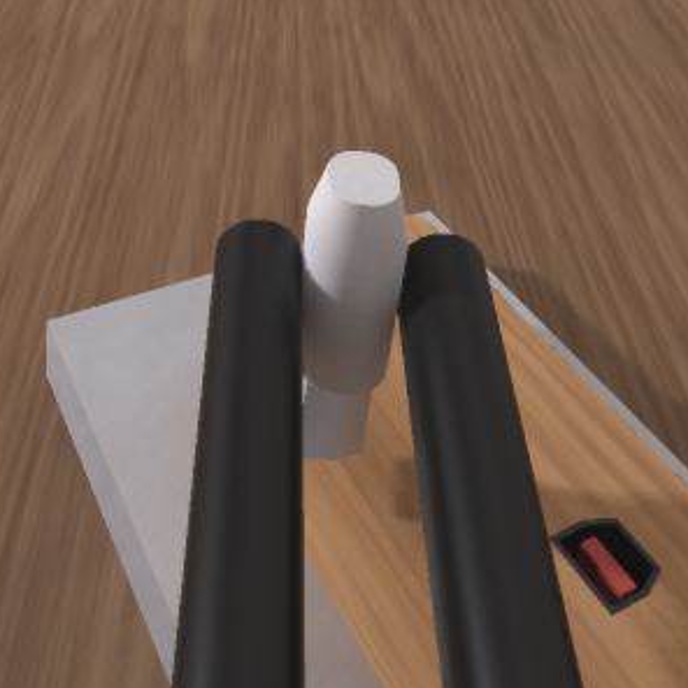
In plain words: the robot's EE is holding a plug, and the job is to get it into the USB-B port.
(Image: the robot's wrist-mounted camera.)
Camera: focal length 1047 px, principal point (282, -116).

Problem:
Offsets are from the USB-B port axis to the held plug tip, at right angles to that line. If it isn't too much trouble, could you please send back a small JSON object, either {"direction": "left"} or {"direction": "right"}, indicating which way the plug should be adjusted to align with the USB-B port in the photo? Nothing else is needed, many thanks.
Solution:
{"direction": "right"}
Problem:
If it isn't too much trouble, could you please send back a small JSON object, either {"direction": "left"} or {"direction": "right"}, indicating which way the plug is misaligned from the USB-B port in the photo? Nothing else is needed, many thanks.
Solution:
{"direction": "left"}
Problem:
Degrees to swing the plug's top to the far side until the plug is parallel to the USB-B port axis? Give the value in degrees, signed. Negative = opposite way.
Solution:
+2.8
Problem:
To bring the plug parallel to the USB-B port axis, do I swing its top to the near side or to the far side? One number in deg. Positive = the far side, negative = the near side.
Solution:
+2.8
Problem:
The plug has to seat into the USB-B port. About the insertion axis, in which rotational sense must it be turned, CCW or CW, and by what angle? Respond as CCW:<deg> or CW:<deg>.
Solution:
CCW:28.6
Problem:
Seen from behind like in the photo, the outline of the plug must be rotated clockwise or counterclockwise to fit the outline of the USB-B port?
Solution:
counterclockwise
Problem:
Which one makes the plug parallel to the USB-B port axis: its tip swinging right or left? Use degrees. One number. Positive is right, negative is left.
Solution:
+0.9
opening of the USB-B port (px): (609, 559)
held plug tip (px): (328, 430)
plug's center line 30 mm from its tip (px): (357, 222)
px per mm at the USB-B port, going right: 10.0
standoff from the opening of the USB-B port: 5.6 mm
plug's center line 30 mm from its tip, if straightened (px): (356, 212)
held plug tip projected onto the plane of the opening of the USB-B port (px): (323, 467)
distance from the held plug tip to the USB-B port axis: 32.4 mm
